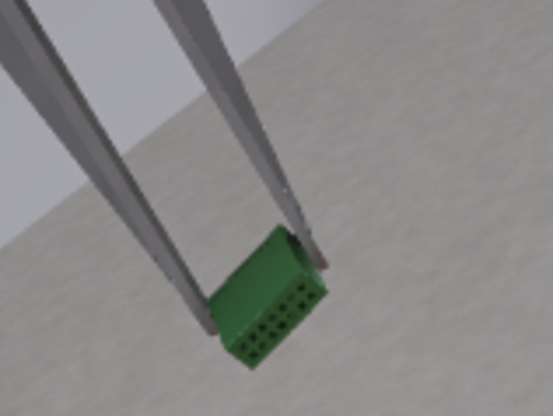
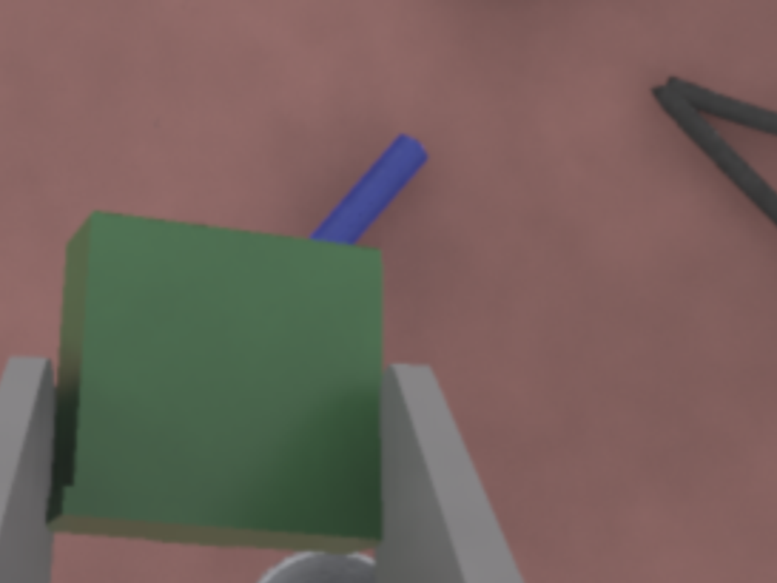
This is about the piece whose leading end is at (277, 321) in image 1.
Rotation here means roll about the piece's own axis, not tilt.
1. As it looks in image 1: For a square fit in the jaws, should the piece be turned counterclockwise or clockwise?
Clockwise

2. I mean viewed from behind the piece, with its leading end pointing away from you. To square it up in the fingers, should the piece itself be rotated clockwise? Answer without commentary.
No

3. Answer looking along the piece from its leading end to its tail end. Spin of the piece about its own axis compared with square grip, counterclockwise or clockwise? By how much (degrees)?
Counterclockwise, 17°

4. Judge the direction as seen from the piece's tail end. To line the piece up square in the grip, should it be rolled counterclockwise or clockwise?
Counterclockwise
